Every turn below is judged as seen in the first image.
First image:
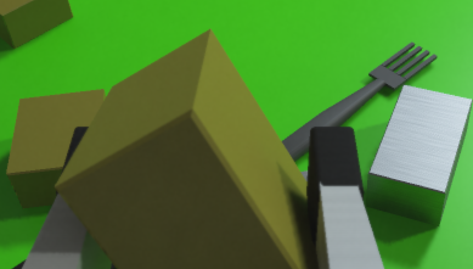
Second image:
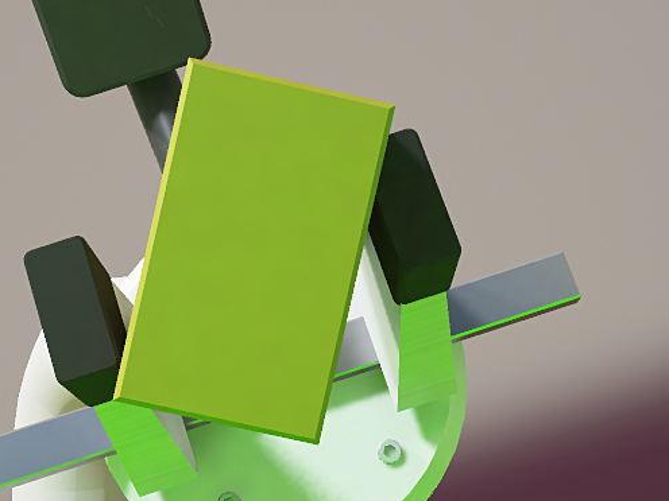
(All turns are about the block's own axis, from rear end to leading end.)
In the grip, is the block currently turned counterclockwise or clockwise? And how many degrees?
Counterclockwise, 31°

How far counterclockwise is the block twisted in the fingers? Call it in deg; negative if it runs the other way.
31
